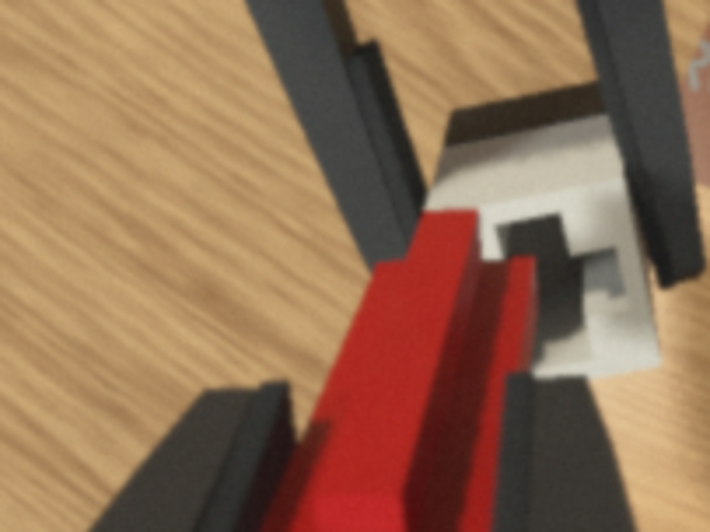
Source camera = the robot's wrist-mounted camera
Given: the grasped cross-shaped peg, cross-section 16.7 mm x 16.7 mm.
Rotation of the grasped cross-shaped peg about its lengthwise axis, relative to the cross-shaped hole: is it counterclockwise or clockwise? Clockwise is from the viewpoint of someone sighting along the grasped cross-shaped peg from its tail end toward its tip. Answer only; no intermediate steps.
clockwise
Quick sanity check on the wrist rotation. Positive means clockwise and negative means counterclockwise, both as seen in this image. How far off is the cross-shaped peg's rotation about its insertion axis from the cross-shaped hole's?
10°
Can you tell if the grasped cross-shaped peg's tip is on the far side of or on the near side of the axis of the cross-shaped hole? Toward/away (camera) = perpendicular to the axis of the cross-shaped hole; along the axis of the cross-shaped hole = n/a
near side
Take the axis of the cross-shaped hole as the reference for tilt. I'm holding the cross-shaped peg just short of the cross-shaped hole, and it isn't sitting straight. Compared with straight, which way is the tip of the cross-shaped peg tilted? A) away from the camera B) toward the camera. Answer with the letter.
A
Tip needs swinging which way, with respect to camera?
Toward the camera.
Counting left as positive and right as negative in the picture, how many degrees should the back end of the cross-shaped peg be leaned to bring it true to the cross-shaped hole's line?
-2°
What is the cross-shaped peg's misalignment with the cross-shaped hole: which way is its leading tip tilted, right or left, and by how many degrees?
Right, 2 degrees
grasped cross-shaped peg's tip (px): (457, 285)
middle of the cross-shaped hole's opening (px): (545, 293)
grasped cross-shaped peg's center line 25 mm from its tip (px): (436, 363)
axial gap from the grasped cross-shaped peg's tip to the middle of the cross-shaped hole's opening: 22.1 mm
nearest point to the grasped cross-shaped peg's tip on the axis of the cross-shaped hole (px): (542, 360)
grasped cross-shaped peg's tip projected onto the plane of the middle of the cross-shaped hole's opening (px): (468, 224)
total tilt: 2°
